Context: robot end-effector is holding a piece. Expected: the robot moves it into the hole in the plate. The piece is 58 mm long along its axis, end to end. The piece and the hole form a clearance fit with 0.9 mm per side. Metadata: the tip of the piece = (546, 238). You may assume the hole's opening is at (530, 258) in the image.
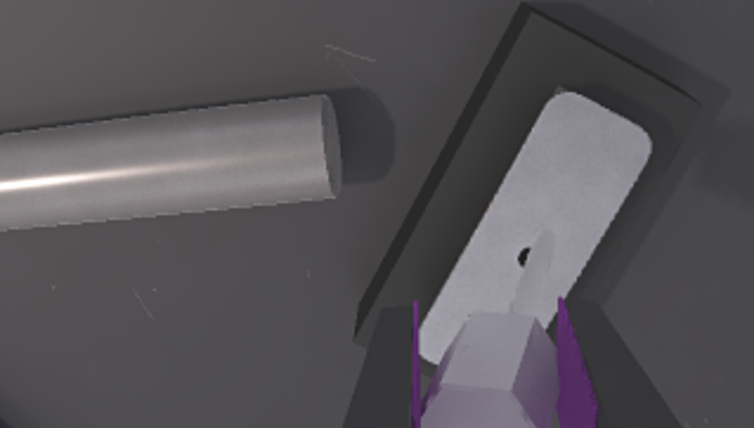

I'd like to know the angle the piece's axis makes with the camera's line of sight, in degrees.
29
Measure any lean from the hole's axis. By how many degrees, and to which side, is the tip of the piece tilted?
18° to the right
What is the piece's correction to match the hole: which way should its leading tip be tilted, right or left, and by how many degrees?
Left, 18 degrees
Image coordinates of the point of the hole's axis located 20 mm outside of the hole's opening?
(540, 292)
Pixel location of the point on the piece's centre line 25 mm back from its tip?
(522, 308)
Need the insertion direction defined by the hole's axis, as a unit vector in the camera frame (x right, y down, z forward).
[0.02, -0.29, 0.96]
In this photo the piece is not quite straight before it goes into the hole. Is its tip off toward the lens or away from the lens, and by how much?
Toward the lens, 2°
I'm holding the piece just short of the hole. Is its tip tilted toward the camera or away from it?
Toward the camera.
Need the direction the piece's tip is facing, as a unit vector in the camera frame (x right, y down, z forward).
[0.30, -0.40, 0.87]
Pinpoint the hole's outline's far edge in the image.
(534, 269)
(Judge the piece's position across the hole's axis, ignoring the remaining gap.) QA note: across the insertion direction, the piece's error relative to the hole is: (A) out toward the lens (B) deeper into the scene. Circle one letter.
A
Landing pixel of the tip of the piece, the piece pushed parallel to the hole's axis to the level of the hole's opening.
(522, 170)
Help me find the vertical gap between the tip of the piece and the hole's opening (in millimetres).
45
